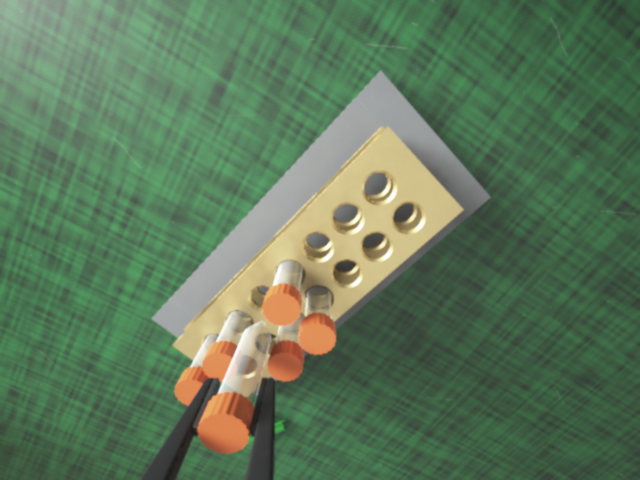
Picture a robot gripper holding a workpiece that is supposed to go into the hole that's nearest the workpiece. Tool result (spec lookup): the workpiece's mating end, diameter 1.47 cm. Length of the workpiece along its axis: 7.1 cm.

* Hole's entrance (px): (263, 299)
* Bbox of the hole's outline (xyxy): [250, 287, 276, 310]
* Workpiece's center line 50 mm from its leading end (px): (238, 389)
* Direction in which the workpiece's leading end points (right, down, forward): [0.02, -0.30, 0.95]
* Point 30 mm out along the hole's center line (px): (253, 328)
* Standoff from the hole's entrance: 1.9 cm
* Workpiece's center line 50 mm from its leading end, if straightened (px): (240, 393)
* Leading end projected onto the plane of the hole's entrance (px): (267, 306)
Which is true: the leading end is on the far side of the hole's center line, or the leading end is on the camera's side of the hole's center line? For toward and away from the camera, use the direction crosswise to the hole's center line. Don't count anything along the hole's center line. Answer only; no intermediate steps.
Far side
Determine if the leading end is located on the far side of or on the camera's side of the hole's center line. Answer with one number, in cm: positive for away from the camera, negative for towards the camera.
0.4
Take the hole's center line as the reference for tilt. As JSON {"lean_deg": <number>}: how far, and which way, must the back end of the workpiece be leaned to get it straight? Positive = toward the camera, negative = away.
{"lean_deg": -2}
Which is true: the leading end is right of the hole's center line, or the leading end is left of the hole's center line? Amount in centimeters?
Right, 0.4 cm
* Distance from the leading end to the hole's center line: 0.5 cm
